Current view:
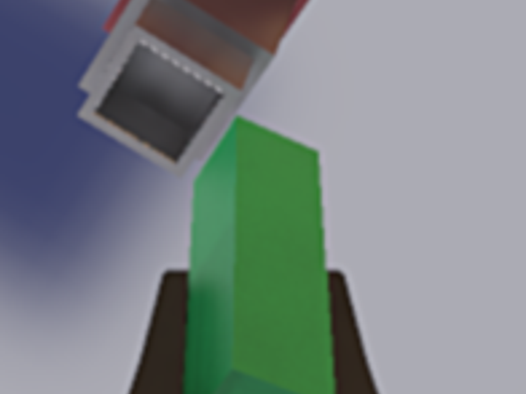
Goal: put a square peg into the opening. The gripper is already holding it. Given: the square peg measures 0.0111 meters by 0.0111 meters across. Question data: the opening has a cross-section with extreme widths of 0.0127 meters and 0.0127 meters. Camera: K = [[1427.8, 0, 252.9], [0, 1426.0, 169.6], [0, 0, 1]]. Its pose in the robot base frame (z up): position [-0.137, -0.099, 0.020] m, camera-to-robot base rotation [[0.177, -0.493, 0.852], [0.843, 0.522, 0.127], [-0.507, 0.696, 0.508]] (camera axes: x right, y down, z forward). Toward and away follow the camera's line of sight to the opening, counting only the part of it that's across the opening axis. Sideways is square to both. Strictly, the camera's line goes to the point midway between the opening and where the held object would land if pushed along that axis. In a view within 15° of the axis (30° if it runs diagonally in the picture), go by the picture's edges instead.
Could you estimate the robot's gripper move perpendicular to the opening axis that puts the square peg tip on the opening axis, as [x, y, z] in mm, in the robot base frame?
[0.0, -13.2, 7.5]
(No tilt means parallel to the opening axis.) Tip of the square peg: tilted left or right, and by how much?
Left by 12°
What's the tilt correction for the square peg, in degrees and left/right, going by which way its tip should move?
12° right
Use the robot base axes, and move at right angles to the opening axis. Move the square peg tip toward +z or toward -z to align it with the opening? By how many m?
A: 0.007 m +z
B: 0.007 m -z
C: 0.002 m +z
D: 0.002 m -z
A
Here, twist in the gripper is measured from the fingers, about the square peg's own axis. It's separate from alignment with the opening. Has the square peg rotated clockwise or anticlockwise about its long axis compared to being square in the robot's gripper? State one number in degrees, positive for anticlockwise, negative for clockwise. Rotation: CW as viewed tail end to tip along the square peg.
-28
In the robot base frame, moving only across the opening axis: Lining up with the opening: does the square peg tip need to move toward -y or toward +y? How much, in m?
0.013 m -y
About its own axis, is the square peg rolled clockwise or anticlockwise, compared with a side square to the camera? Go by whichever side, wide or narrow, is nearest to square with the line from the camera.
clockwise
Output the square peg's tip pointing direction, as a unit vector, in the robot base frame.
[0.98, -0.21, -0.01]
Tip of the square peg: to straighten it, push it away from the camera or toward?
Away
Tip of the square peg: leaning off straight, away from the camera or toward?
Toward
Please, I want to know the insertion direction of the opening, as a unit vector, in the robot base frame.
[1.00, 0.00, 0.00]
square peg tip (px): (255, 166)
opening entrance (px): (158, 103)
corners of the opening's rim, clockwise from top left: (139, 41), (224, 94), (176, 163), (94, 113)
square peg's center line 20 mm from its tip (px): (256, 275)
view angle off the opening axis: 31°
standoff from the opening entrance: 0.013 m
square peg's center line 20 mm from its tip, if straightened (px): (223, 256)
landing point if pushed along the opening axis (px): (273, 116)
